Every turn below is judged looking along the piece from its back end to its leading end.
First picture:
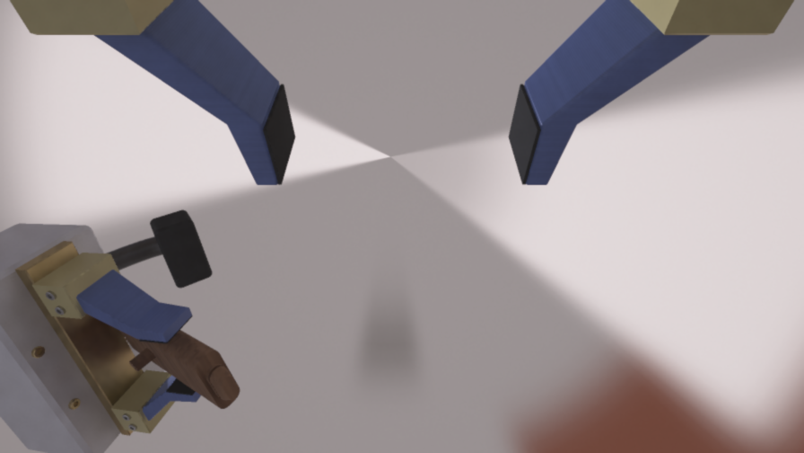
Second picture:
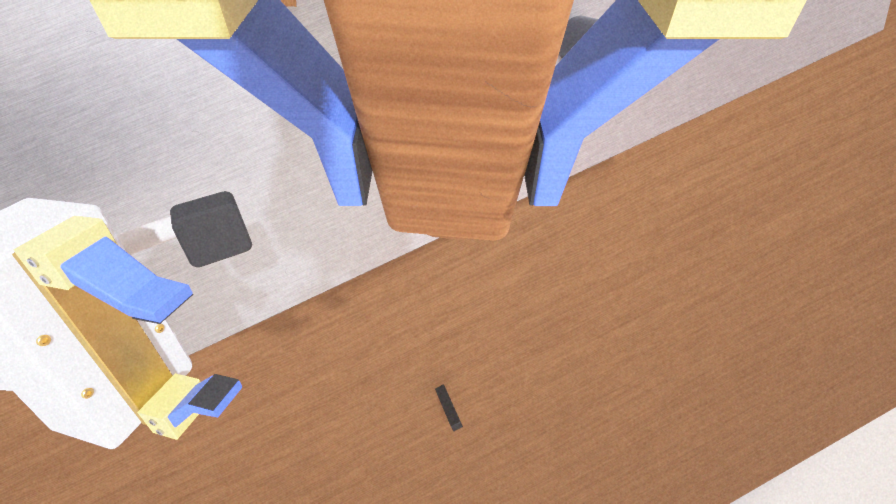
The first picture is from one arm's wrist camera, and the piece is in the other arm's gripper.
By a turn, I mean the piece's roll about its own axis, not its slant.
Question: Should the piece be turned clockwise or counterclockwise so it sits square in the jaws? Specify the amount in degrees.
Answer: Counterclockwise, 5.7°
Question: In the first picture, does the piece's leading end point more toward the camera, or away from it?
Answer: Toward
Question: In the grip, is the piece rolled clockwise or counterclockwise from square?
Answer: Clockwise
